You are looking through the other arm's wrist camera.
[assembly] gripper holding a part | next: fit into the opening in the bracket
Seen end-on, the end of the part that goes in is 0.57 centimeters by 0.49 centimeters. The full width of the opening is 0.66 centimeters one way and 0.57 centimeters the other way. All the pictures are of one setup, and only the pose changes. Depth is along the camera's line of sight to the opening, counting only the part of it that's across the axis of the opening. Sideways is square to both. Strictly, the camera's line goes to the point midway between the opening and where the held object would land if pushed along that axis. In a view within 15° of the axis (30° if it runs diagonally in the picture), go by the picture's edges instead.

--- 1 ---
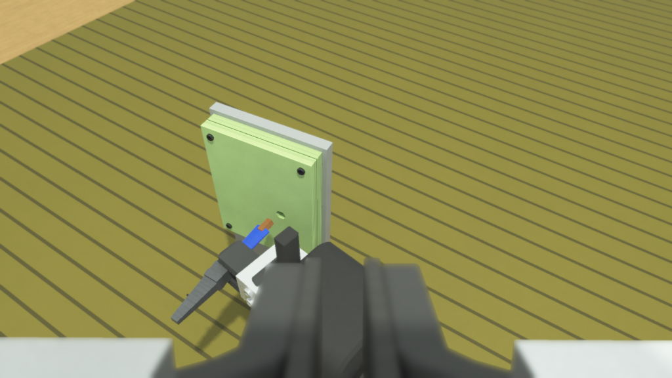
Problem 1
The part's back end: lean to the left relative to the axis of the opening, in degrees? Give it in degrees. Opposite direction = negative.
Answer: 6

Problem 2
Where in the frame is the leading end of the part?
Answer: [270, 221]

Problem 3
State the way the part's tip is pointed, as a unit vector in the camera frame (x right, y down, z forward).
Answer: [0.54, -0.60, 0.59]

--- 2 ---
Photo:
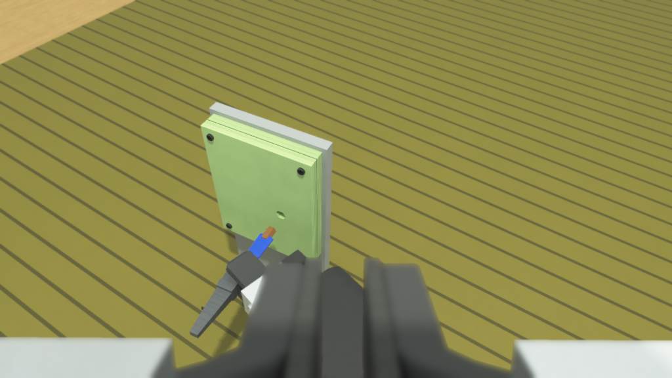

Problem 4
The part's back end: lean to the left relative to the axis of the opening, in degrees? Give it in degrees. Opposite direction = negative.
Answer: 0

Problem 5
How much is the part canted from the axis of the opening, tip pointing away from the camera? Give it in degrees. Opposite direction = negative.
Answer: 5

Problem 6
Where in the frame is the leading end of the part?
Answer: [271, 229]

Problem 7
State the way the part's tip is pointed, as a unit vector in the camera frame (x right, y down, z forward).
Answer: [0.40, -0.60, 0.69]

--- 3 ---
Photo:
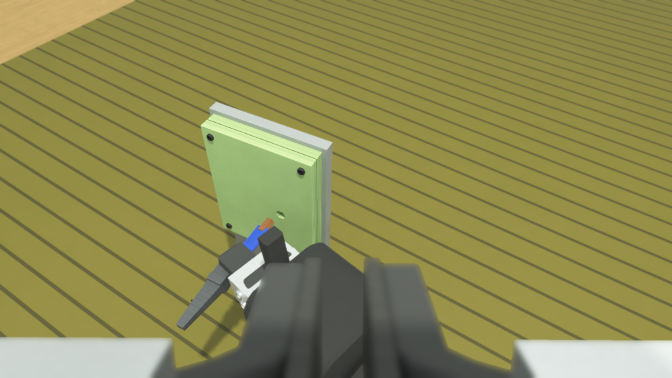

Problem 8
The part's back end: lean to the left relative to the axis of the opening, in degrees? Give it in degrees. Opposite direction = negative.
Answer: 2

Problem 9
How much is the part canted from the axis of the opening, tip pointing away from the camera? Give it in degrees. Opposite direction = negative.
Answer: -3

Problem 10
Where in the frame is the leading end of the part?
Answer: [270, 221]

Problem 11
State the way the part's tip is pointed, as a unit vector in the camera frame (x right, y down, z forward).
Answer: [0.50, -0.64, 0.58]
